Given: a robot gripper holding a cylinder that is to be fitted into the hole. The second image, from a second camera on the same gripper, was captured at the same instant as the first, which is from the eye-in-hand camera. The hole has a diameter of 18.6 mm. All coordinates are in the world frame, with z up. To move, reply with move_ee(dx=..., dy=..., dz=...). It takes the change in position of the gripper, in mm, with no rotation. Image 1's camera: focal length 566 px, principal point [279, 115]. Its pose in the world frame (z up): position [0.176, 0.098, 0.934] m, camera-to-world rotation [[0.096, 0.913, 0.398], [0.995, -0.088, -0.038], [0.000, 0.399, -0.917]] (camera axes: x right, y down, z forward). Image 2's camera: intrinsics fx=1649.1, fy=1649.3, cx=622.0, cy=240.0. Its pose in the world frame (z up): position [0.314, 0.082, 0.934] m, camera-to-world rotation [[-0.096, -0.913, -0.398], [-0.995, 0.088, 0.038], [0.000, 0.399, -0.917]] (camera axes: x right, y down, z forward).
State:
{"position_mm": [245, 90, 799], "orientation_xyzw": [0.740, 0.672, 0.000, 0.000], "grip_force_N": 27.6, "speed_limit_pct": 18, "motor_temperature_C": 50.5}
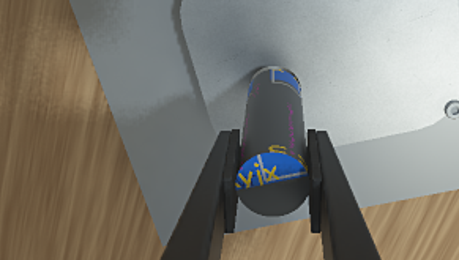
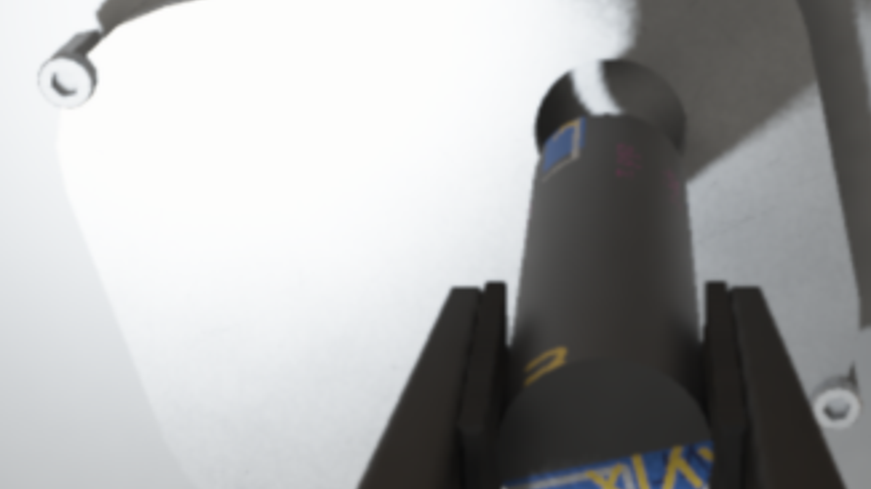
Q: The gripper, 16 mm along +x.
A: move_ee(dx=16, dy=0, dz=0)
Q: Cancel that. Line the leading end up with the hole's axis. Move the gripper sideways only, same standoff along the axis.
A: move_ee(dx=3, dy=0, dz=0)
